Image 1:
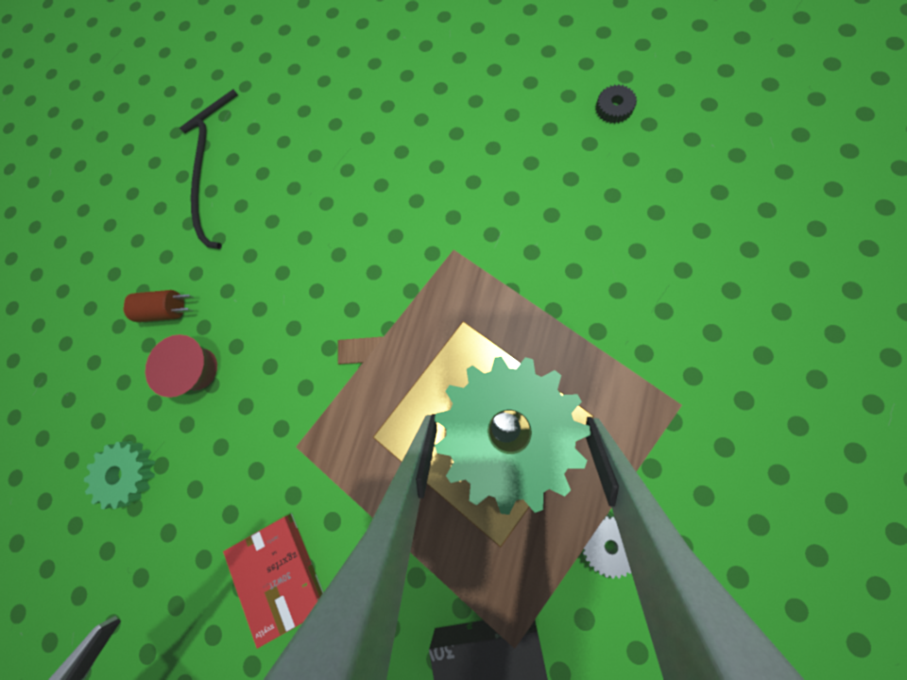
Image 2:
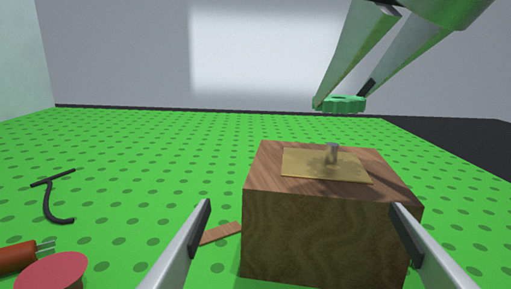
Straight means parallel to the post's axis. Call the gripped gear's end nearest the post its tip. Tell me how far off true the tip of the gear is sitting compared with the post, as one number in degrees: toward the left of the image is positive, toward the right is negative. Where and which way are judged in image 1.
-2°
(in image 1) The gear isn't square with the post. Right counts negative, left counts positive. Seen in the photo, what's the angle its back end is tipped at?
2°
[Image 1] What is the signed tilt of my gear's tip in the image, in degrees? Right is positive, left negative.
2°
